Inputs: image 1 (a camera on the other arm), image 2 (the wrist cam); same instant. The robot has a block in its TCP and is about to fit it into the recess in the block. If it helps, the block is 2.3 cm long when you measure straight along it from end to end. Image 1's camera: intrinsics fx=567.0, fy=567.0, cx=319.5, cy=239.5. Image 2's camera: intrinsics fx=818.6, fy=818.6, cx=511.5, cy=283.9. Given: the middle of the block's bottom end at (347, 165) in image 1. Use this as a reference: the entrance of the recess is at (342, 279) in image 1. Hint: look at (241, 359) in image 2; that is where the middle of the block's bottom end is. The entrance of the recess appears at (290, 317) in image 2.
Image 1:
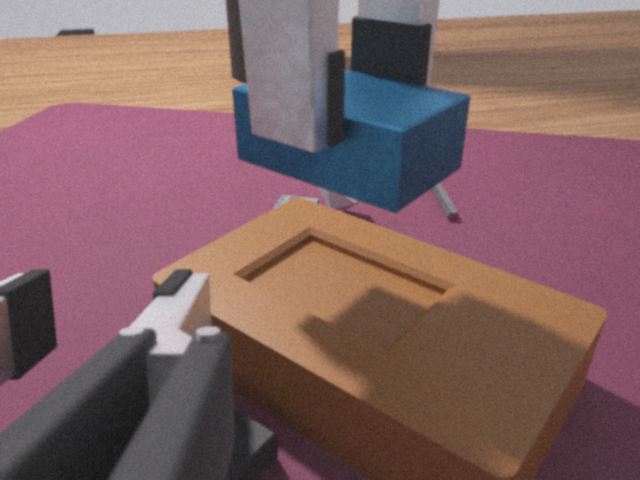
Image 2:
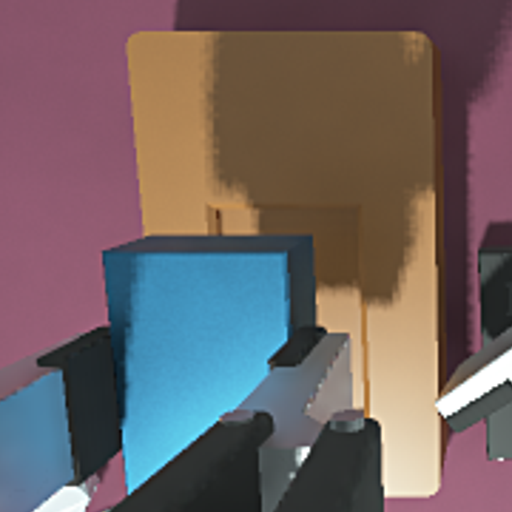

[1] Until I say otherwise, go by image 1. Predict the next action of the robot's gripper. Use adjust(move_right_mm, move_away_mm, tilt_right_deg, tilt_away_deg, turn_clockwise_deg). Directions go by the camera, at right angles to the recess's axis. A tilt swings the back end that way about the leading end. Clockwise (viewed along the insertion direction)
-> adjust(-0.6, 0.5, 0, 0, 0)
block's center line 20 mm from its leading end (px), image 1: (348, 99)
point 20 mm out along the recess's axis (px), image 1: (343, 228)
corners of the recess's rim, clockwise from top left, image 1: (240, 273), (310, 230), (448, 285), (386, 345)
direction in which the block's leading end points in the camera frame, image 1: [0.00, 0.86, 0.52]
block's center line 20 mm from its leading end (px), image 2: (208, 388)
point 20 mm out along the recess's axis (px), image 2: (269, 337)
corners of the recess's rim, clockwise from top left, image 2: (213, 210), (355, 210), (363, 419), (229, 419)
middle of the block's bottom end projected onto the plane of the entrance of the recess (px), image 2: (290, 315)
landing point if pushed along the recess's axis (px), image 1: (344, 280)

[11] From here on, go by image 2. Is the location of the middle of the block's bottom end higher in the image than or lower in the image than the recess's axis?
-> higher
